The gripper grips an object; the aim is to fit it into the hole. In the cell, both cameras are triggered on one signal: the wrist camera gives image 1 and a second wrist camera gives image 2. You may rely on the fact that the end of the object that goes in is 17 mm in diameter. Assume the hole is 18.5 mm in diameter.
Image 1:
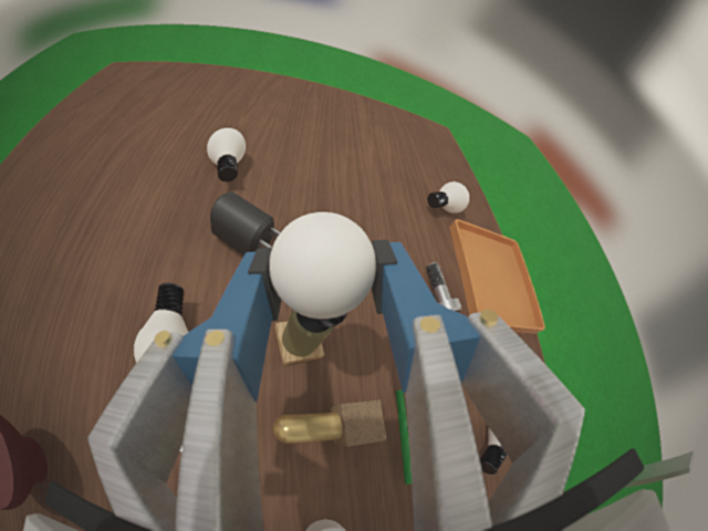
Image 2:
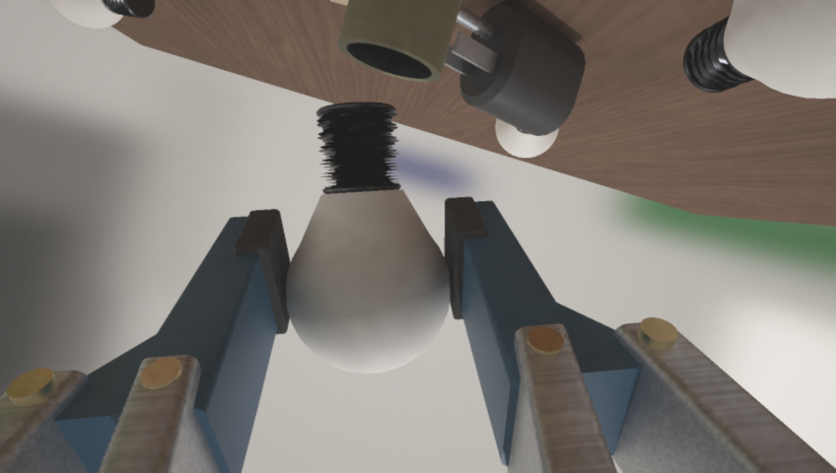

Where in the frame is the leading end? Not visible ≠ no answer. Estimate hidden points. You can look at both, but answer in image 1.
(329, 310)
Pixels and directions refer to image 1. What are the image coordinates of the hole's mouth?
(315, 314)
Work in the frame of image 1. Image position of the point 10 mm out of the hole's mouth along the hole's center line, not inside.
(320, 306)
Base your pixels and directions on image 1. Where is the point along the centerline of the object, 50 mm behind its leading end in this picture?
(319, 243)
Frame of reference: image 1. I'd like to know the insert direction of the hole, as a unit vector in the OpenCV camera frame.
[-0.35, 0.52, 0.78]
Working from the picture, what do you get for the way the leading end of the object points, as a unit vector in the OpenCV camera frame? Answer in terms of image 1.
[-0.02, 0.53, 0.85]
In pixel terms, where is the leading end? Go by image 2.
(356, 109)
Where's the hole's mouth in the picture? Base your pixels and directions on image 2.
(389, 62)
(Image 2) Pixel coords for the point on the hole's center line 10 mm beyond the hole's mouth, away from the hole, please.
(376, 108)
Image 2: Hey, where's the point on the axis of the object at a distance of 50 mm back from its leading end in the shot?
(373, 344)
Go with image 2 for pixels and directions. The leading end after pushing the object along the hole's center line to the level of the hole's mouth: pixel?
(371, 53)
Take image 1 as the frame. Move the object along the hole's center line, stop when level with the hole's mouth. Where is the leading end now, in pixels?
(323, 319)
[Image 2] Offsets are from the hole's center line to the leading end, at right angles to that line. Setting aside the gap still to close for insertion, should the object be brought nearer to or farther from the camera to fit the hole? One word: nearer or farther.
farther
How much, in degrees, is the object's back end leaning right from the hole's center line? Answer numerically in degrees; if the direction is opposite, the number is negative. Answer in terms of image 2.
19.3
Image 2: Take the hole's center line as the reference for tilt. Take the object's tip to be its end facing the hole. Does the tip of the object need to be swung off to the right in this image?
Yes.
